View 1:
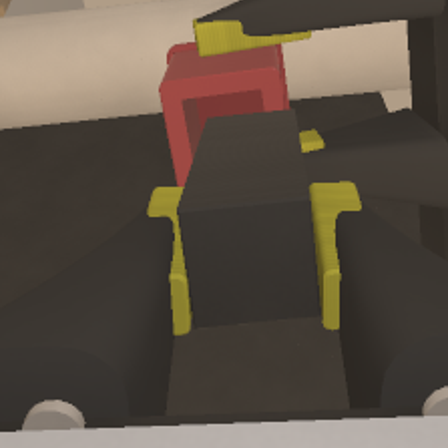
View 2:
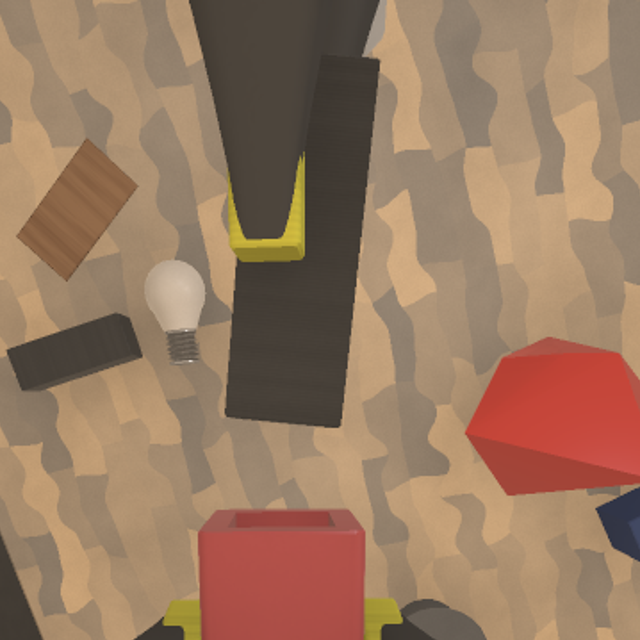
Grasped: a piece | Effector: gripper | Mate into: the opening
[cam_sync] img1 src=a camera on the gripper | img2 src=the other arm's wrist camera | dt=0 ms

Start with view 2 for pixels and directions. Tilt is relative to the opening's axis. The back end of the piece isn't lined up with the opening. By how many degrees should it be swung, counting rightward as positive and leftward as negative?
-6°

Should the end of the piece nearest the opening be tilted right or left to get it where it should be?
right

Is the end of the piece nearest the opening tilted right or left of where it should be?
left

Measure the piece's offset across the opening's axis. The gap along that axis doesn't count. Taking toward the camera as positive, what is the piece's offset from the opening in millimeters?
6.8 mm

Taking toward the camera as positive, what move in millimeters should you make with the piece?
-6.8 mm

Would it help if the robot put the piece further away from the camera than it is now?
Yes
